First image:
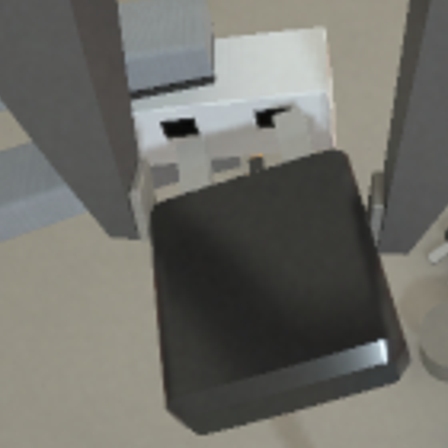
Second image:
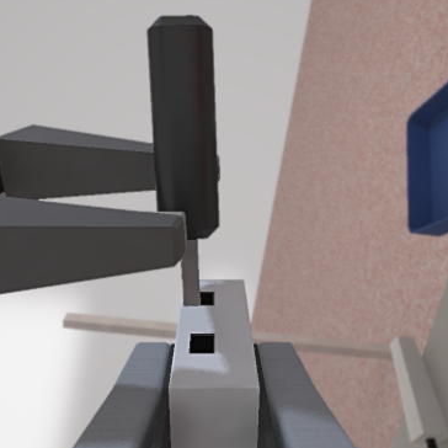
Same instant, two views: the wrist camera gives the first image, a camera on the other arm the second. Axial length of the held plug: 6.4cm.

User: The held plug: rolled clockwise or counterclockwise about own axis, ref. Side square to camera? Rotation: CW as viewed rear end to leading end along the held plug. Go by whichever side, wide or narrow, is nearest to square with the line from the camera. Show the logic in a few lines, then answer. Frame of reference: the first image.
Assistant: Across its leading end, its midline runs from (179, 150) to (302, 111)
Square to the camera, that would run from (176, 142) to (304, 119)
So it's rolled about 10° counterclockwise
So: Counterclockwise
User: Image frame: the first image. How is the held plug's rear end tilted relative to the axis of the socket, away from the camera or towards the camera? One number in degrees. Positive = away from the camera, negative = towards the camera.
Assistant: -5
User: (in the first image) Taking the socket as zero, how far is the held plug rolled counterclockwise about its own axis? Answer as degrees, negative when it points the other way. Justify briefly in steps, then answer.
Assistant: Across its leading end, its midline runs from (179, 150) to (302, 111)
Matched to the socket, that would run from (177, 146) to (303, 116)
So it's rolled about 6° counterclockwise
So: 6
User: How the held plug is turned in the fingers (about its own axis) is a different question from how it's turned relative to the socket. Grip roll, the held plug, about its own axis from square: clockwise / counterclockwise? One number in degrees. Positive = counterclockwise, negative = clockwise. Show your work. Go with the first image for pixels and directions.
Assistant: Across its leading end, its midline runs from (179, 150) to (302, 111)
Square in the fingers, that would run from (175, 138) to (304, 124)
So it's rolled about 15° counterclockwise
So: 15
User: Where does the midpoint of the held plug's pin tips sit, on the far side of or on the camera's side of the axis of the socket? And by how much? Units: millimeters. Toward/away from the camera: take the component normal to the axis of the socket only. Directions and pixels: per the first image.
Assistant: Camera's side, 4.7 mm
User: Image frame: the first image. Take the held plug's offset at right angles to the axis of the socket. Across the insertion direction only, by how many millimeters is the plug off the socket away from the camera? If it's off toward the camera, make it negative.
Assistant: -4.7 mm
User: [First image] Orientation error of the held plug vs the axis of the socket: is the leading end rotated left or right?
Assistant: Left
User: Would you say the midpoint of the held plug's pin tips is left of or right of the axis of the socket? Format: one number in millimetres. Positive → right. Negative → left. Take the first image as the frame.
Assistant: 3.3
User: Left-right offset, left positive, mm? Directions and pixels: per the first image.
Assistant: -3.3 mm
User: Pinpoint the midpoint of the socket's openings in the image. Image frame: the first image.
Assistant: (226, 123)
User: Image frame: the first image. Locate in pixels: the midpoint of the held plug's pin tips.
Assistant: (240, 130)
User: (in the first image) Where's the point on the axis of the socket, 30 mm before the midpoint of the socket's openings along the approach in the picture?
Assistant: (218, 231)
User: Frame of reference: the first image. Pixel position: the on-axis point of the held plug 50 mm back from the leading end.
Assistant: (277, 328)
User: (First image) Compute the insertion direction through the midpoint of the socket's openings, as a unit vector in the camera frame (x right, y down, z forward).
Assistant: [-0.05, -0.81, 0.58]
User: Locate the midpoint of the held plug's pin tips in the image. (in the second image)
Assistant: (189, 289)
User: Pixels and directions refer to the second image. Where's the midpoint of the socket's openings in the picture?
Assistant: (203, 318)
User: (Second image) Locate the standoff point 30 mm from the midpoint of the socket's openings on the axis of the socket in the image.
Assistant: (202, 210)
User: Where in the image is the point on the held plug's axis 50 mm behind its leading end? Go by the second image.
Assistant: (180, 96)
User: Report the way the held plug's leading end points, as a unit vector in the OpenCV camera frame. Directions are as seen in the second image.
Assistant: [0.04, 0.99, 0.15]
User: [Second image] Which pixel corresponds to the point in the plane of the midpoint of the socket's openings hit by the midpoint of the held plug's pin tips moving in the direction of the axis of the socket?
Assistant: (190, 310)
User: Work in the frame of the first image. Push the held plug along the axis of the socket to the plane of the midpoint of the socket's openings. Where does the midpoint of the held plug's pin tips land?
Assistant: (241, 109)
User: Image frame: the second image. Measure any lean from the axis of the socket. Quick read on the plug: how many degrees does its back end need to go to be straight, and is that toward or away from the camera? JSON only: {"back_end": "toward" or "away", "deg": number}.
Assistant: {"back_end": "toward", "deg": 10}
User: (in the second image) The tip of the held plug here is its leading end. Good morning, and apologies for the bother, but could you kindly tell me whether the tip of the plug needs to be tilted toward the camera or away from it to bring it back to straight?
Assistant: Away
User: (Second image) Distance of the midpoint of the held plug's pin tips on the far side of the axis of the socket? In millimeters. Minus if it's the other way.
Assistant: 4.5
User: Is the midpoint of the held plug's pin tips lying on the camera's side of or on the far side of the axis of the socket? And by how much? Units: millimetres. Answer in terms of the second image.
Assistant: Far side, 4.5 mm
